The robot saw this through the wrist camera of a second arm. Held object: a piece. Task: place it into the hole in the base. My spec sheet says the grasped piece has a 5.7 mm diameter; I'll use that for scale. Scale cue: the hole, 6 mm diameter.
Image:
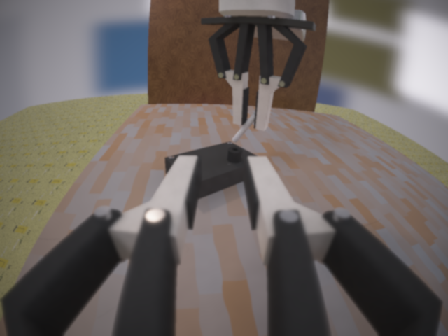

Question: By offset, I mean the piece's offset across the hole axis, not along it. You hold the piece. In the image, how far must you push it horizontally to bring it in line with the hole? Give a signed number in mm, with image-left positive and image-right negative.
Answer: -1.6 mm
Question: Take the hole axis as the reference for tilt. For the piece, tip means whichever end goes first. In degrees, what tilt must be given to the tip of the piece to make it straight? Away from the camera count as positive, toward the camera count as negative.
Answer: -17°
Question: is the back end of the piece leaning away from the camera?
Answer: no
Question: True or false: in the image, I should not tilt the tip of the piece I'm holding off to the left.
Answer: True
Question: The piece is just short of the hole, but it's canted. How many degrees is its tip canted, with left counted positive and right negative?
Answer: +28°
